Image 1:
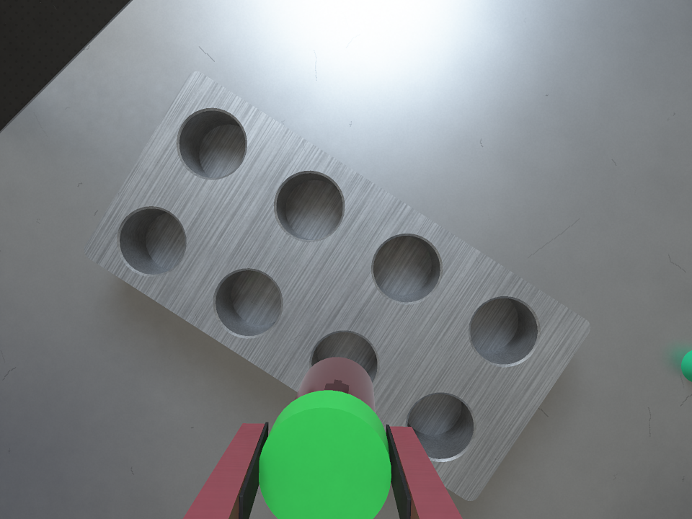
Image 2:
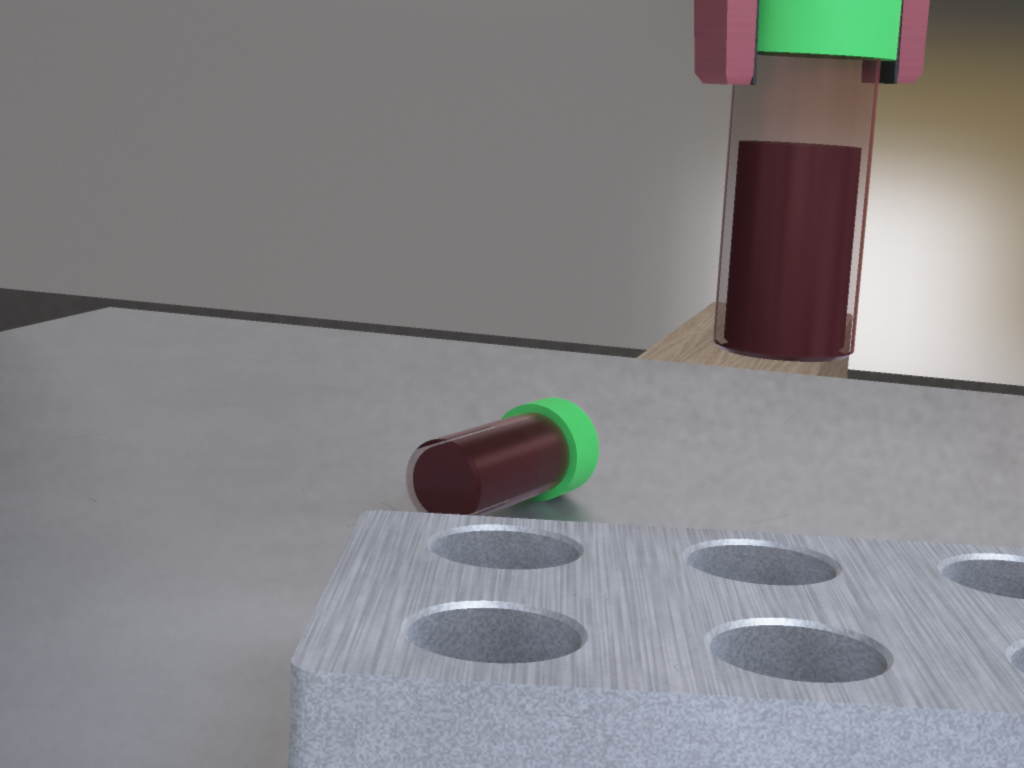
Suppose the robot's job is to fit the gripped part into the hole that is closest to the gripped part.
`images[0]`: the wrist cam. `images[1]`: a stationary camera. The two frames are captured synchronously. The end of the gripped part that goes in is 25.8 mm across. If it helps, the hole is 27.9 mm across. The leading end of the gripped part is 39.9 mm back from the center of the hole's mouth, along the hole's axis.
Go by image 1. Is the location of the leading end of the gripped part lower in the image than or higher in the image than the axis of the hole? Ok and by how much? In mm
Lower, 0.6 mm
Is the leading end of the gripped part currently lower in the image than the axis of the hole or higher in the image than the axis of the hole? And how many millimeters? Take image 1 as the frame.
Lower, 0.6 mm
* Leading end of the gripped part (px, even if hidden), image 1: [337, 392]
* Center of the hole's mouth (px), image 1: [344, 365]
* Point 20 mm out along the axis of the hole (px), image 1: [342, 377]
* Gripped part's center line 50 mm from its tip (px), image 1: [329, 444]
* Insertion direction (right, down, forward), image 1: [0.03, -0.05, 1.00]
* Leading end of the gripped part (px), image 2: [782, 350]
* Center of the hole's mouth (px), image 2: [761, 561]
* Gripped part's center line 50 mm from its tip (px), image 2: [805, 74]
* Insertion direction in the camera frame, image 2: [-0.05, 0.98, 0.18]
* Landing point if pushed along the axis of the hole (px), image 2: [765, 559]
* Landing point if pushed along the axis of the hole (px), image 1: [341, 366]
